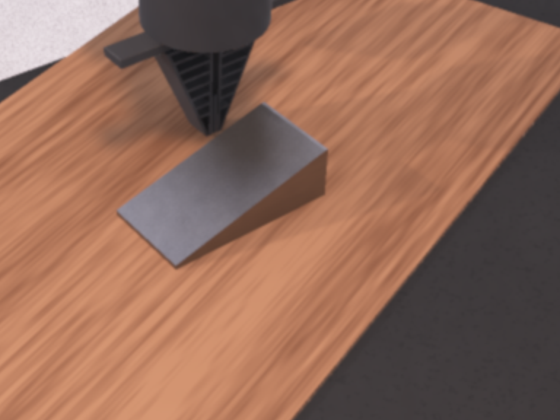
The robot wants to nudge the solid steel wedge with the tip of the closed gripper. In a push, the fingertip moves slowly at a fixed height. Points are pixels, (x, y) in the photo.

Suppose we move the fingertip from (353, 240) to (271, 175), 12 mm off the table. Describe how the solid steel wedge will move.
It slides, and turns counterclockwise by about 10° (seen from above).
